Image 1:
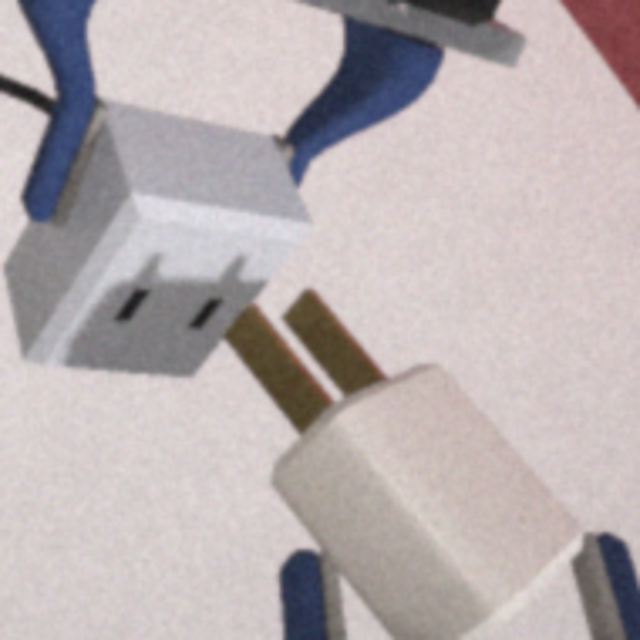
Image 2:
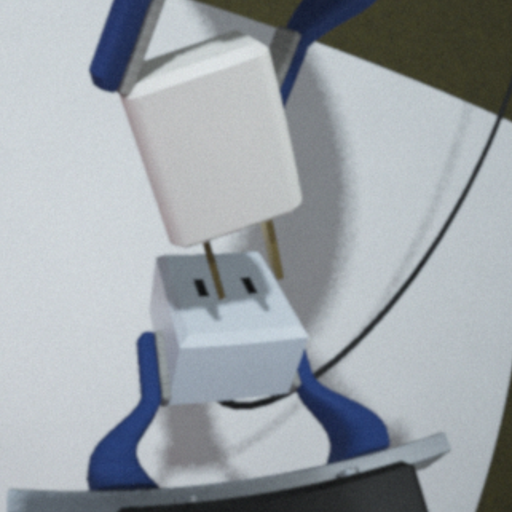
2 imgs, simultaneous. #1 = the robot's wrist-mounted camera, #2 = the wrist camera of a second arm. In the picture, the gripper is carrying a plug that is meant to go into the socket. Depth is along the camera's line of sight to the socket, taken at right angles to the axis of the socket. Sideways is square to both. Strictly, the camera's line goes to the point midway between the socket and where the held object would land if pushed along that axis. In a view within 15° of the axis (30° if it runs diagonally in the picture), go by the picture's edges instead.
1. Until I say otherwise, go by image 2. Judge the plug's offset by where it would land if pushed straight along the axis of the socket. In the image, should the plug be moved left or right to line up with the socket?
Left
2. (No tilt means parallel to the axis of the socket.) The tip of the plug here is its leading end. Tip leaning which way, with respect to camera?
Away from the camera.
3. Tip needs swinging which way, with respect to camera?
Toward the camera.
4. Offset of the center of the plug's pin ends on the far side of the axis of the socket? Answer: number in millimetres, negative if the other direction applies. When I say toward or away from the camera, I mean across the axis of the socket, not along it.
-17
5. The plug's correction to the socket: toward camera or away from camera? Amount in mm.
Away from camera, 17 mm.
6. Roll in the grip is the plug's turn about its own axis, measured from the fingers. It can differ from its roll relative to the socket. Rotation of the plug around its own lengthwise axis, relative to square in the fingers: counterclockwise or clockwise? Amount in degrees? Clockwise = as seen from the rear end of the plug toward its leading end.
clockwise, 33 deg
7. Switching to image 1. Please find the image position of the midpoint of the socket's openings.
x=169, y=309
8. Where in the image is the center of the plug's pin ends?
x=267, y=309
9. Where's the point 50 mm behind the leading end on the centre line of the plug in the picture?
x=511, y=606
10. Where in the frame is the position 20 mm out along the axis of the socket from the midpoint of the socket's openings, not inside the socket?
x=207, y=421
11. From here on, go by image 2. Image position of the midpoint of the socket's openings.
x=225, y=286
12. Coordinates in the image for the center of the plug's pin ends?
x=248, y=281
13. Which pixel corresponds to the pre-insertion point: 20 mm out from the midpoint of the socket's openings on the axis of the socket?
x=238, y=217
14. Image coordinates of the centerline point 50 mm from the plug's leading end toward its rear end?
x=186, y=57
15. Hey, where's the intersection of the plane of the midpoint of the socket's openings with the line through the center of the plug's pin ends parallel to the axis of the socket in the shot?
x=236, y=330
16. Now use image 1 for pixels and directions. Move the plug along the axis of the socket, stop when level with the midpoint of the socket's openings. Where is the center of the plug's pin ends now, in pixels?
x=236, y=234
